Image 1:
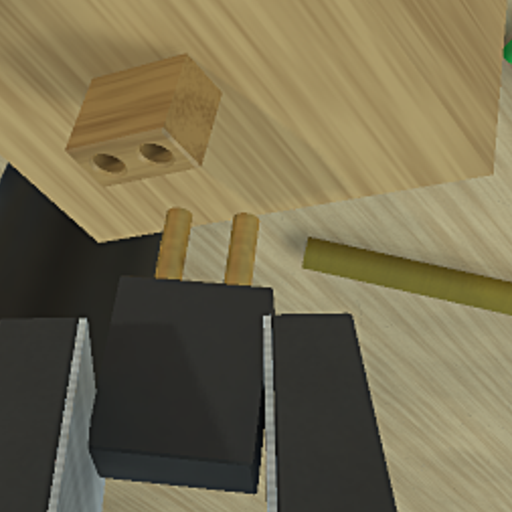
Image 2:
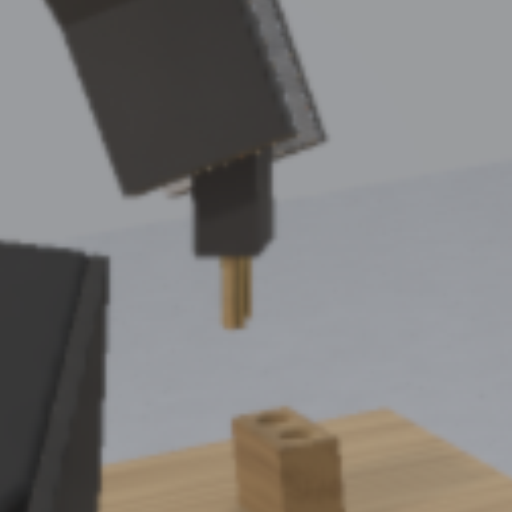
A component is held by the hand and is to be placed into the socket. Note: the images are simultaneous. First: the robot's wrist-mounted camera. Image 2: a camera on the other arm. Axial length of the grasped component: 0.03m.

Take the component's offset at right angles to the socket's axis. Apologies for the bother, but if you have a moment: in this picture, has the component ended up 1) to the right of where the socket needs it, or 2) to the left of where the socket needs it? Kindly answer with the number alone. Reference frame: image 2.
2
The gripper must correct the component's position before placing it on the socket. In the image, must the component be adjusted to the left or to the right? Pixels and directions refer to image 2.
To the right
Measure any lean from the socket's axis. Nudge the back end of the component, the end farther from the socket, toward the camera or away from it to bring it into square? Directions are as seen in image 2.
Toward the camera
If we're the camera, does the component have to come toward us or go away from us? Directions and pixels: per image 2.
toward us
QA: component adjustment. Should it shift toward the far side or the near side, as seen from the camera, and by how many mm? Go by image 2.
Near side, 15.0 mm
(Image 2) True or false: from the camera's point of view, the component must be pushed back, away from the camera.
False
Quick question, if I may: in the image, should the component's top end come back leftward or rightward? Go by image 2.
It should come back 3° leftward.
